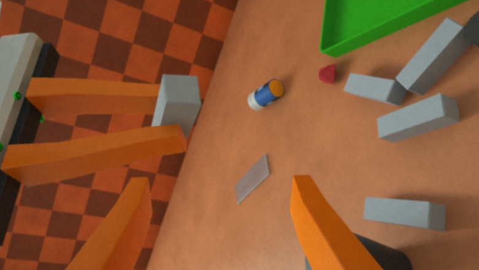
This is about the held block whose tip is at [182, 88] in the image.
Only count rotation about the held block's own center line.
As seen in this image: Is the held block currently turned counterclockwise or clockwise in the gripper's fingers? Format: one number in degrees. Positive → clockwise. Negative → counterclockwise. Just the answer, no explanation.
-9
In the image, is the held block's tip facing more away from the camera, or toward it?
toward
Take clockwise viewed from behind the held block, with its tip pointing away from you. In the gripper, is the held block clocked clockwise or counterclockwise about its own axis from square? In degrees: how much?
clockwise, 9 deg
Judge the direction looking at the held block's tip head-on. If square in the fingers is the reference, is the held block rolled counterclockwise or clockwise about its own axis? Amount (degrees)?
counterclockwise, 9 deg
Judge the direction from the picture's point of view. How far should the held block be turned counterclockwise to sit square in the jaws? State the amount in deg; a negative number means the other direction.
-9
